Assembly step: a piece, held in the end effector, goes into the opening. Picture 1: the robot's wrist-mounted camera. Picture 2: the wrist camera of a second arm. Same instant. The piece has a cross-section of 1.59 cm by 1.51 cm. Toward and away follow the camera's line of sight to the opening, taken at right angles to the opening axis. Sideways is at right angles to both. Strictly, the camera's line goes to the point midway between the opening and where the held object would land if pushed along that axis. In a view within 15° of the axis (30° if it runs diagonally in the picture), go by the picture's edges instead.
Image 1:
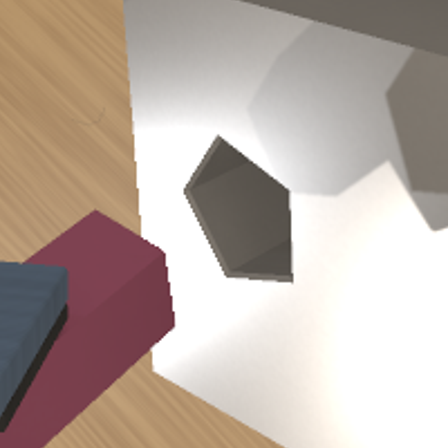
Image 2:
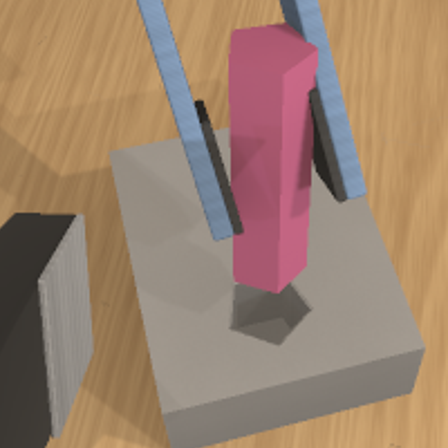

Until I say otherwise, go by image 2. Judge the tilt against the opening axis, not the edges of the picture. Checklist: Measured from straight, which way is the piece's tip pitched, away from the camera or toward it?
The tip is pitched 11° toward the camera.
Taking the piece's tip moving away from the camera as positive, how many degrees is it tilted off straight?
-11°
